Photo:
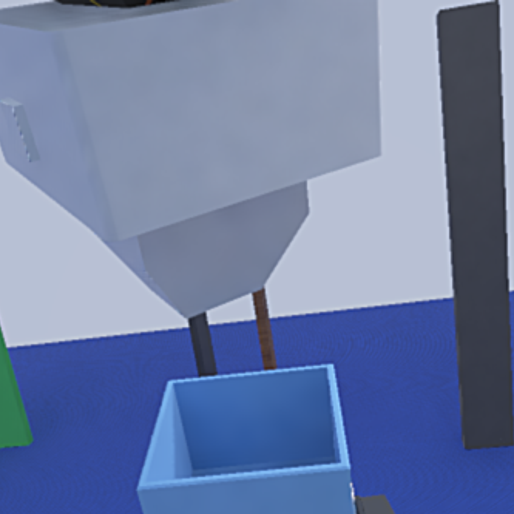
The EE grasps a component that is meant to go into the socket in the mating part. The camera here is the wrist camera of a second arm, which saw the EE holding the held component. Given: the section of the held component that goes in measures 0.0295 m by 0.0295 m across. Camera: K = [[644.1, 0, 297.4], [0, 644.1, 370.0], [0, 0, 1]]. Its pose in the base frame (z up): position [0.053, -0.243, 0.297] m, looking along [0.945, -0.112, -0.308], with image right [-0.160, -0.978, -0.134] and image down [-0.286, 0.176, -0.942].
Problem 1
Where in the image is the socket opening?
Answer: (246, 418)
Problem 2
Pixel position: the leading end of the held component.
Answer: (204, 289)
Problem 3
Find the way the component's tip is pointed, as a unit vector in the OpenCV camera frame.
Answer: [0.10, 0.82, 0.57]
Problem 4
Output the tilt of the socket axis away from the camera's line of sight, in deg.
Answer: 57
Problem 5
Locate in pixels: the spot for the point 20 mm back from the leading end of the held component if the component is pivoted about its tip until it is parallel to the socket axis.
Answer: (184, 178)
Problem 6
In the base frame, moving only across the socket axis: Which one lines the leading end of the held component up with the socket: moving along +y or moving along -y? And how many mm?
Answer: 3.5 mm -y
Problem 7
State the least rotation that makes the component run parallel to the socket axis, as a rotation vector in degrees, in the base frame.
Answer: [1, 5, 0]
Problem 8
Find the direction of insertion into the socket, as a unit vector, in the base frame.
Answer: [0.20, 0.00, -0.98]
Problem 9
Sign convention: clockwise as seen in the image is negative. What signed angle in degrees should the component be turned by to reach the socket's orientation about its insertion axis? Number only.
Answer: -32
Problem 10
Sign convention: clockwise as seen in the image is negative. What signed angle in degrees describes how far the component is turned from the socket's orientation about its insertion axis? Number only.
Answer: 32
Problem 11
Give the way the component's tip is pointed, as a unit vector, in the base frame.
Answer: [0.28, -0.01, -0.96]
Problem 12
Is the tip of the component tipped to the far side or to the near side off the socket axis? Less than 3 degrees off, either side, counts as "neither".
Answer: far side
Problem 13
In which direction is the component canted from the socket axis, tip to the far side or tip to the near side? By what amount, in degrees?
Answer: 5 degrees to the far side
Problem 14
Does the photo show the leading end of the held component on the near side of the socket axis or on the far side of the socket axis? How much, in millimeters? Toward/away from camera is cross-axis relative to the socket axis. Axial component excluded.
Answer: 7.6 mm to the far side
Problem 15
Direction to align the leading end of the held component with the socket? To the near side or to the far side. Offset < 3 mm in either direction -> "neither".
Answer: near side
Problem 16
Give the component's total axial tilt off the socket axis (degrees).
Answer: 5
